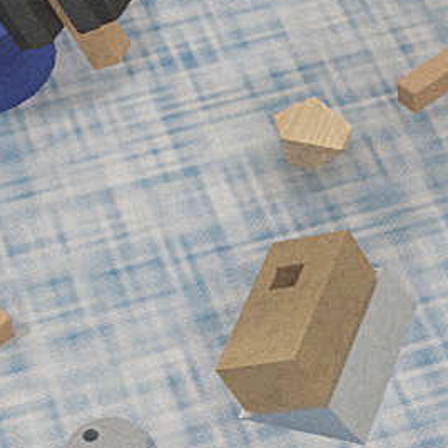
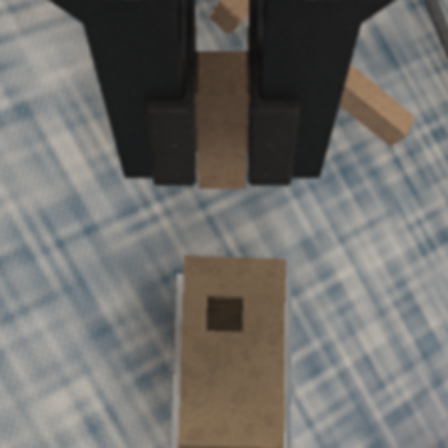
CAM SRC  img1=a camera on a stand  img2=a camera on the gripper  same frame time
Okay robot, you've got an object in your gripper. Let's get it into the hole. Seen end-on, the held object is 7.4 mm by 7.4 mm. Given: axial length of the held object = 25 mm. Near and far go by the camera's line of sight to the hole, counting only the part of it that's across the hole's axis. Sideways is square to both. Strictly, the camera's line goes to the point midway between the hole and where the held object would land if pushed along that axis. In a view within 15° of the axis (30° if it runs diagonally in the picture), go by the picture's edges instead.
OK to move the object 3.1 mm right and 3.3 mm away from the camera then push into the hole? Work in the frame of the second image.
Not yet. Swing the object's tail end 3 degrees right and 5 degrees toward the camera, pivoting on its tip. Then make that move, and push it straight in.
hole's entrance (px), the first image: (285, 275)
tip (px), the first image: (114, 58)
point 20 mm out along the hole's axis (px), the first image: (246, 218)
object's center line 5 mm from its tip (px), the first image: (102, 40)
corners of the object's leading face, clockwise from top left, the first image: (108, 53), (130, 46), (119, 63), (97, 69)
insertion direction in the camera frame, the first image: [0.45, 0.64, 0.62]
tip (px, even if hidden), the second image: (222, 170)
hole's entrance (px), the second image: (224, 313)
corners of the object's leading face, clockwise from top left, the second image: (201, 152), (242, 152), (242, 188), (201, 188)
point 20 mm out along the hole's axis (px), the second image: (228, 280)
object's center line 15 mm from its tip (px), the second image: (222, 113)
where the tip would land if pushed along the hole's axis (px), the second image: (209, 326)
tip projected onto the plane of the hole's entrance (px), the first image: (271, 286)
